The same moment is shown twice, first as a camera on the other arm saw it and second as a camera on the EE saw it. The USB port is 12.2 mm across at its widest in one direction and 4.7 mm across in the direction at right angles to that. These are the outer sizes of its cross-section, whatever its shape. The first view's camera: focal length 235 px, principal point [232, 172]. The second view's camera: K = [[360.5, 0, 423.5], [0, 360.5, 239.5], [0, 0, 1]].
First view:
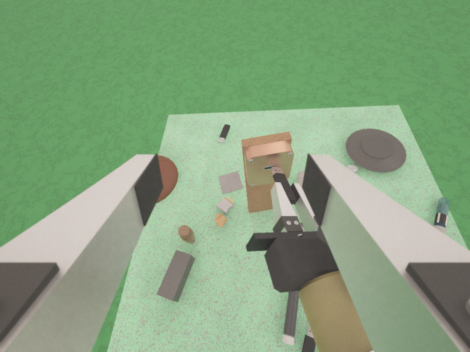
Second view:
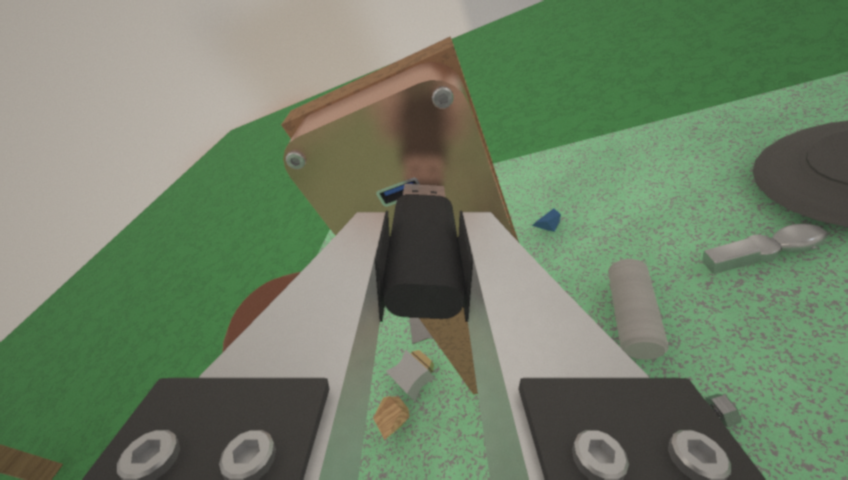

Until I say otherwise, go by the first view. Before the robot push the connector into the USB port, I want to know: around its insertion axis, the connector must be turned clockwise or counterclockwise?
Counterclockwise

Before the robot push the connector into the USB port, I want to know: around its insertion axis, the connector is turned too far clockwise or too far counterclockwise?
Too far clockwise

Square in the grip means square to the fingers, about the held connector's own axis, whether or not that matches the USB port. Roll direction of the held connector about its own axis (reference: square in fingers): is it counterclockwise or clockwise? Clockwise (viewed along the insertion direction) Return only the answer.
clockwise

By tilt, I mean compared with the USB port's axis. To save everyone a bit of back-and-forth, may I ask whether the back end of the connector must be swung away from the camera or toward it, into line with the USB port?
Away

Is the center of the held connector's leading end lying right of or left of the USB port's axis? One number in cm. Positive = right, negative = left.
0.7

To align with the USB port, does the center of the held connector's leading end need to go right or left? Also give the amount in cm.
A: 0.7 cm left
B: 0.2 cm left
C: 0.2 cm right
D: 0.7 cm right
A

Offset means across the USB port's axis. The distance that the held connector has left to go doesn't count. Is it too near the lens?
No

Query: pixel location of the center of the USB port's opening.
[269, 167]

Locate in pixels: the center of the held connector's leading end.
[275, 168]

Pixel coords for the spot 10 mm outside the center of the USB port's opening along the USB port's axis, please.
[271, 174]

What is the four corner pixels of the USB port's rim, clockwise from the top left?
[264, 167], [274, 165], [274, 167], [264, 169]

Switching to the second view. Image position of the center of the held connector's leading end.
[423, 191]

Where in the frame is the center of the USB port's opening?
[399, 192]

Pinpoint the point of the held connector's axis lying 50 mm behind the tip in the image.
[423, 294]

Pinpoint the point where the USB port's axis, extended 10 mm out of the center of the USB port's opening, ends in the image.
[398, 211]

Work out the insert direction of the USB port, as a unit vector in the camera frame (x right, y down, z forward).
[-0.01, -0.66, 0.75]

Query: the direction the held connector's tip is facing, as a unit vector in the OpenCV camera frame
[0.00, -0.50, 0.87]

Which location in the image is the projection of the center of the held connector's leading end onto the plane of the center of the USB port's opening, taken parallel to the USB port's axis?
[423, 189]

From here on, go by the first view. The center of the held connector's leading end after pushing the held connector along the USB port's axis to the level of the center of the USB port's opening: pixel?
[275, 167]

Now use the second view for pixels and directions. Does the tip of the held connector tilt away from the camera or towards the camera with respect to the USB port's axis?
away

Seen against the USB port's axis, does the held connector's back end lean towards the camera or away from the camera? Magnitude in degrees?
towards, 11 deg
